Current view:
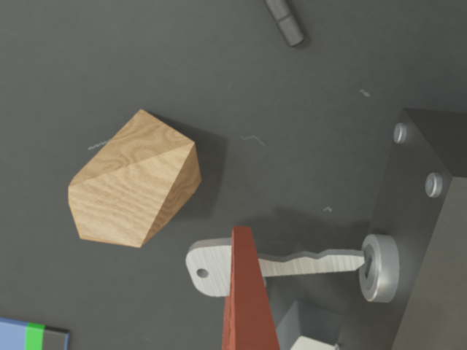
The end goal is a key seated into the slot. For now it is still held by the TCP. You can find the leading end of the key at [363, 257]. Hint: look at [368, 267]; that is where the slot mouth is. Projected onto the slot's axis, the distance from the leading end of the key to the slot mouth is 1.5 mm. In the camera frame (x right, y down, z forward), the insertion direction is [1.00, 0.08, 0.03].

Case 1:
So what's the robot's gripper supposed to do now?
Tilt the key's tail end 8.8 deg up in the image and 19.0 deg toward the camera, pivoting on its leading end. Move the key 3 mm down in the image. Then guide it straight in.
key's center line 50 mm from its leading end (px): [198, 269]
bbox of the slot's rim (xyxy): [364, 253, 372, 280]
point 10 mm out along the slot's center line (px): [333, 264]
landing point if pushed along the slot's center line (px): [369, 257]
